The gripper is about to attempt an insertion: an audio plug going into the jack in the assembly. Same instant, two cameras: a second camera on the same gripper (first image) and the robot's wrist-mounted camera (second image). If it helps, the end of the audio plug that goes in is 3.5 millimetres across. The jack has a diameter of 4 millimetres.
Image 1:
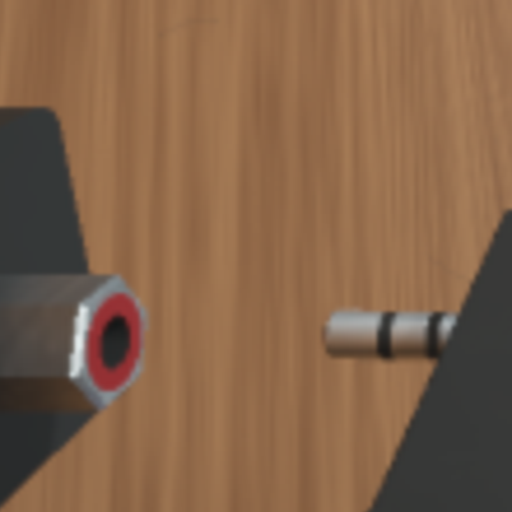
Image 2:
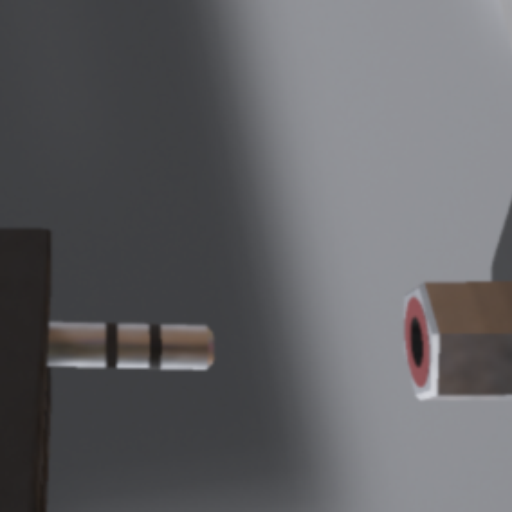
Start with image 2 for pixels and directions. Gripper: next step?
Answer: It's lined up and straight, so push it straight in.
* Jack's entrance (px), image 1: [114, 342]
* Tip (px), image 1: [328, 334]
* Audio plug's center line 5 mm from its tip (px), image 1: [396, 335]
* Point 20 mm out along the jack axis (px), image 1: [378, 340]
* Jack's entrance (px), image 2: [417, 341]
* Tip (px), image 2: [212, 347]
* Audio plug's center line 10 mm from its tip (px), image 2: [89, 344]
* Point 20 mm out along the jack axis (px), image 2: [167, 343]
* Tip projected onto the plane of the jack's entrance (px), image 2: [416, 345]
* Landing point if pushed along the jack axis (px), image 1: [113, 335]
